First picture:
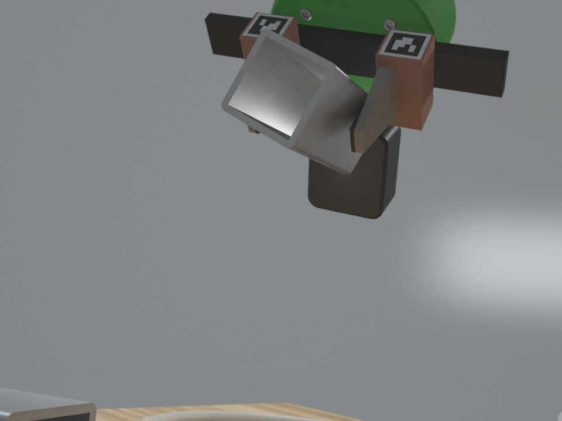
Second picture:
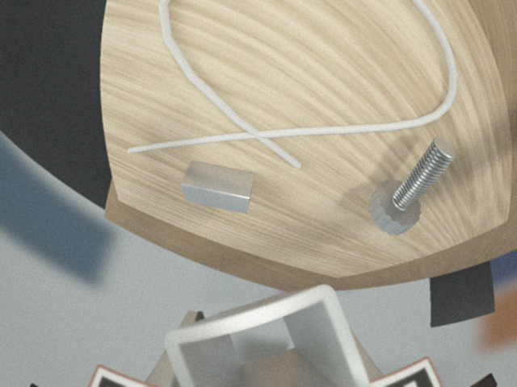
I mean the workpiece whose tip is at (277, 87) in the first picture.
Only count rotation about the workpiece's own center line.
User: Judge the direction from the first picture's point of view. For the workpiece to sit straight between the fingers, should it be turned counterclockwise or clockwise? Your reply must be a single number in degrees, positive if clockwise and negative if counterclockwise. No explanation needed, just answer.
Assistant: -18
